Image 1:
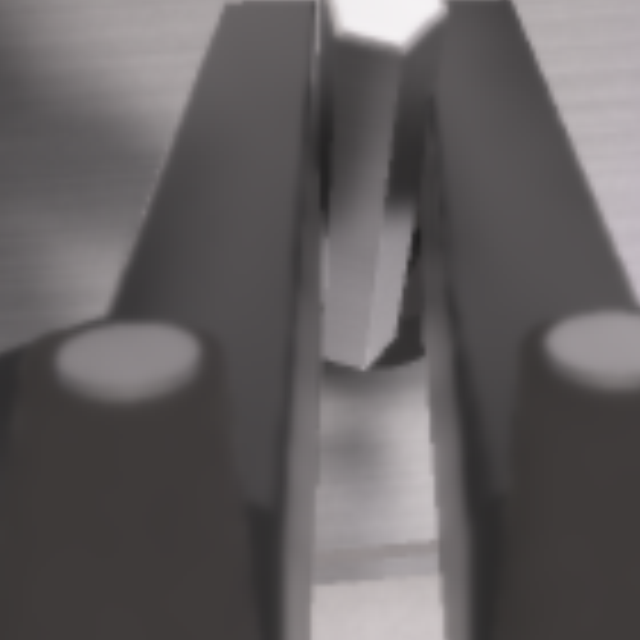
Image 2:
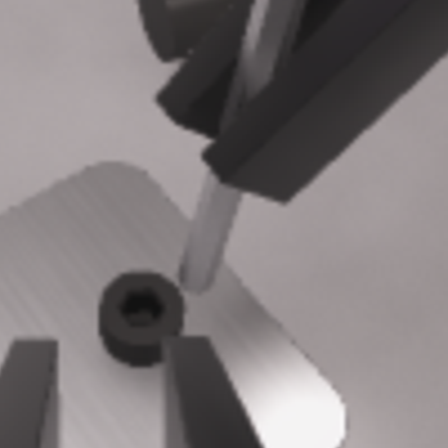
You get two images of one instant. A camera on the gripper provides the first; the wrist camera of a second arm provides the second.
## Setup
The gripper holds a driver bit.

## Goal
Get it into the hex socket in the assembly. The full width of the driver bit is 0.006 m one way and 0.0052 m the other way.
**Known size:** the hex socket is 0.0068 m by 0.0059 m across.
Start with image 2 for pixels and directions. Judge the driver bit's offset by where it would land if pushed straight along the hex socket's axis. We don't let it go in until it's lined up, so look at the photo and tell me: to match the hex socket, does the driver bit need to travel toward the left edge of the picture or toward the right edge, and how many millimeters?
Toward the left edge, 7.9 mm
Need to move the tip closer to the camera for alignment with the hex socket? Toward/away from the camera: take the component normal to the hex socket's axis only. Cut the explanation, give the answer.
Yes
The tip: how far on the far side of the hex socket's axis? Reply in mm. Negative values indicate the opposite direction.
3.9
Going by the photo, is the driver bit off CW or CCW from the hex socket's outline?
It's off 20° CW.
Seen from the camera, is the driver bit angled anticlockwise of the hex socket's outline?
No
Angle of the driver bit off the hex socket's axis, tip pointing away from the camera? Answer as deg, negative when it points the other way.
-8
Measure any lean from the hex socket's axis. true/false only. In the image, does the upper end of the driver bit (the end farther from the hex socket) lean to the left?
false
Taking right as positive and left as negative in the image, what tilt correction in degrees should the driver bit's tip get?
6°
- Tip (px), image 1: (352, 329)
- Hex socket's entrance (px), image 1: (376, 234)
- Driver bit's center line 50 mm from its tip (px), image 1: (377, 75)
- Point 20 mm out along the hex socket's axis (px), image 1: (373, 100)
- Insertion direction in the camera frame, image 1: [0.00, 0.62, 0.79]
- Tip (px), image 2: (194, 282)
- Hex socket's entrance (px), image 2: (142, 307)
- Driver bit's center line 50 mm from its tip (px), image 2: (267, 42)
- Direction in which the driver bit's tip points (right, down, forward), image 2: [-0.14, 0.64, 0.75]
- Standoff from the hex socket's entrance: 3.1 mm
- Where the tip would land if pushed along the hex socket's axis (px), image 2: (192, 291)
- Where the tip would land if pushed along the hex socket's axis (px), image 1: (353, 346)
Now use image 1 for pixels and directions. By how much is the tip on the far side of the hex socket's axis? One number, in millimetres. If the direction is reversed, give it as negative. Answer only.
-8.6
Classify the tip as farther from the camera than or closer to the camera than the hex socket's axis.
Closer
